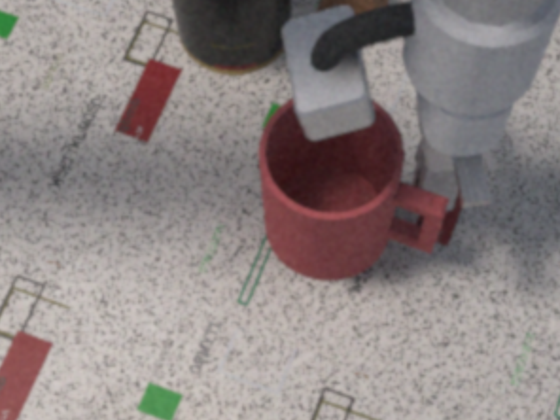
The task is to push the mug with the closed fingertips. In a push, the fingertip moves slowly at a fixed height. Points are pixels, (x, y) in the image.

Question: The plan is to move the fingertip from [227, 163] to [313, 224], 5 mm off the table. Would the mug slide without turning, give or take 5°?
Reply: No.
